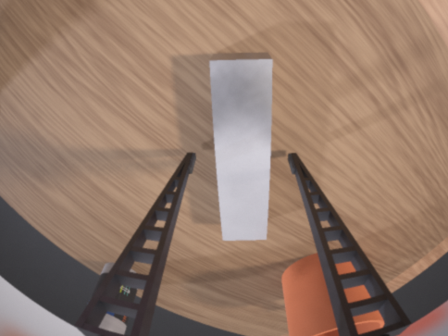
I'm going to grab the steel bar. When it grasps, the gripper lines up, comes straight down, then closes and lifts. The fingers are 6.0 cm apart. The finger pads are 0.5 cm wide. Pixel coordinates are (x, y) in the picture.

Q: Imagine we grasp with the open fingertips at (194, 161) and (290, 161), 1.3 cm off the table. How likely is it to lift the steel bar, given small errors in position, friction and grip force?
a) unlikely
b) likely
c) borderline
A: b
